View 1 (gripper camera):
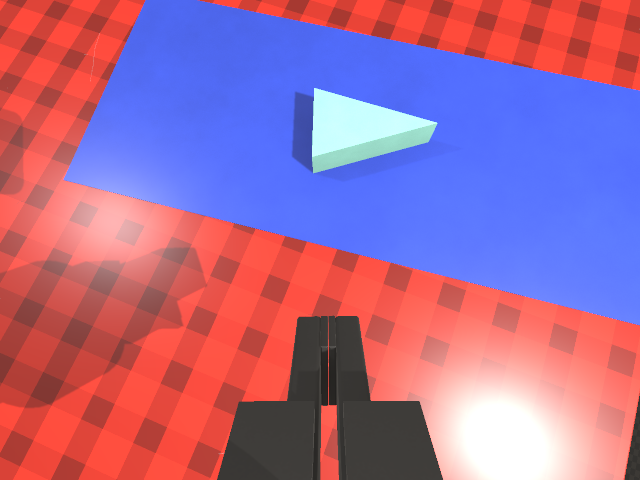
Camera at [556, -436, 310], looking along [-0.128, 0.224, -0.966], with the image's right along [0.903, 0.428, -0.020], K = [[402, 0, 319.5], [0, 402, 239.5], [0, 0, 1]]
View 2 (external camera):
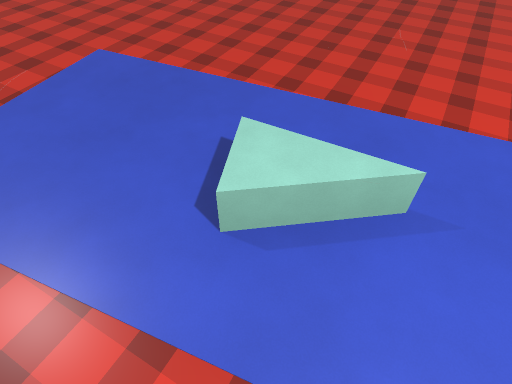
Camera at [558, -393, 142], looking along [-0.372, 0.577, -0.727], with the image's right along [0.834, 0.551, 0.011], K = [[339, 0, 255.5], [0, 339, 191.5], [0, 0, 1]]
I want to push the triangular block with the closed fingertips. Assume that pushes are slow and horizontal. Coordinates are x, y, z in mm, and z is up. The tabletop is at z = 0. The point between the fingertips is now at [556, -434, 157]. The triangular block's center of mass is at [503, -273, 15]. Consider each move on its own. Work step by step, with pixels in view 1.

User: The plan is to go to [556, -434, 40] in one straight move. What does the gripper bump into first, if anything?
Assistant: Path of the gripper's tip: [328, 343] to [328, 344]
Height above the table: 157 mm to 40 mm
Nothing is in the way.
Answer: Nothing

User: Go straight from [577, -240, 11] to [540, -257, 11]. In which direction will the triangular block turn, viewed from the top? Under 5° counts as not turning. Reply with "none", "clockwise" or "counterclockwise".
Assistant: Center of mass: [353, 131]
Path: [451, 135] to [401, 135]
The line of the push goes through the center of mass.
That leaves almost no lever to turn it.
Answer: none

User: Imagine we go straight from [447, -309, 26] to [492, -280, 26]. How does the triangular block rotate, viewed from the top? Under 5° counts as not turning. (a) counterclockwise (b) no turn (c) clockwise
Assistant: Center of mass: [353, 131]
Path: [270, 135] to [337, 127]
The line of the push goes through the center of mass.
That leaves almost no lever to turn it.
Answer: b
